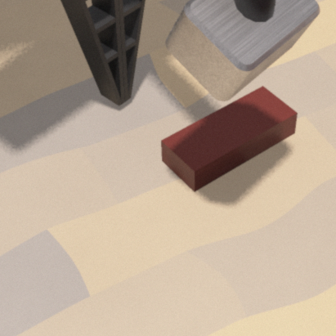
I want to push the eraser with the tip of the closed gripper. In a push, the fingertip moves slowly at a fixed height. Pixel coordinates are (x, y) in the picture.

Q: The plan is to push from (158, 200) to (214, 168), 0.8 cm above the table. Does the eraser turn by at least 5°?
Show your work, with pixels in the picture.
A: In the picture, it goes mostly right.
The center of mass is at (230, 136).
The push's line passes below the center of mass.
Pushing right, below the center of mass, turns it counterclockwise.
Answer: Yes.
